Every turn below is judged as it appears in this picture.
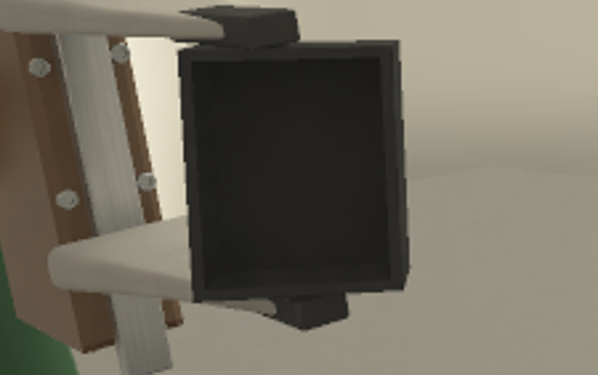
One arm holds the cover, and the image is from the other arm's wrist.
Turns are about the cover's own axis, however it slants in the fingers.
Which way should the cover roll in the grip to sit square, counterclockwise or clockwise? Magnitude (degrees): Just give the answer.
Counterclockwise, 6 deg
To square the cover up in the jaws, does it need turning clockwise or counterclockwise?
Counterclockwise
